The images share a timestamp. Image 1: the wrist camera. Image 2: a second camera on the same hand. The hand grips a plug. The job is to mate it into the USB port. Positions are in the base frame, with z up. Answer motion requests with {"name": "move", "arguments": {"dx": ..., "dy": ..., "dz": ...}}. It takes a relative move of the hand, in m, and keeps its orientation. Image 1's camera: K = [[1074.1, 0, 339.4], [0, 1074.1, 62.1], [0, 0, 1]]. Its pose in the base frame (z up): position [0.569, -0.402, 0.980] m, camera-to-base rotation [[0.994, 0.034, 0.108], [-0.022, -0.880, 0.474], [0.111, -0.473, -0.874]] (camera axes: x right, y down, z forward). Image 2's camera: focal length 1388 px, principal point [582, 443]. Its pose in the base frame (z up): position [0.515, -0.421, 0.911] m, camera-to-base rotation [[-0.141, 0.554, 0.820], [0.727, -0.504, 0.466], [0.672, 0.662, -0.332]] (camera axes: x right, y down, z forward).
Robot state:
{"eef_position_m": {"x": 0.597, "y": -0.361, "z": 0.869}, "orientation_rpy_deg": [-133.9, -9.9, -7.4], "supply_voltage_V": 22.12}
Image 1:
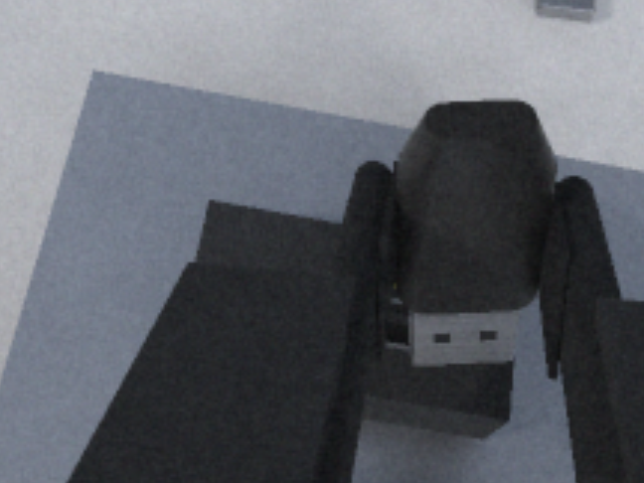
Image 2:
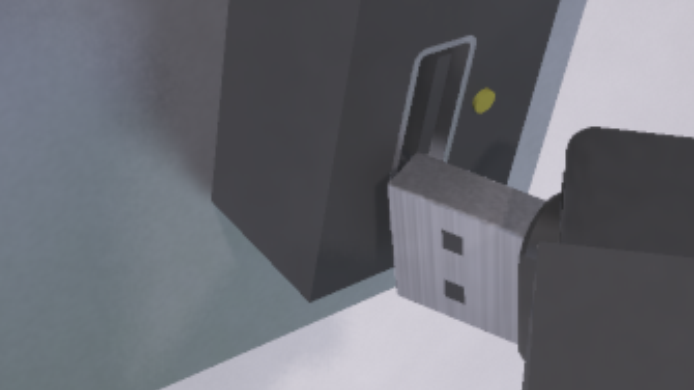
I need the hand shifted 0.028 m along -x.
{"name": "move", "arguments": {"dx": -0.028, "dy": 0.000, "dz": 0.000}}
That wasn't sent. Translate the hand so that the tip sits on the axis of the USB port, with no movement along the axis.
{"name": "move", "arguments": {"dx": -0.008, "dy": 0.004, "dz": 0.000}}
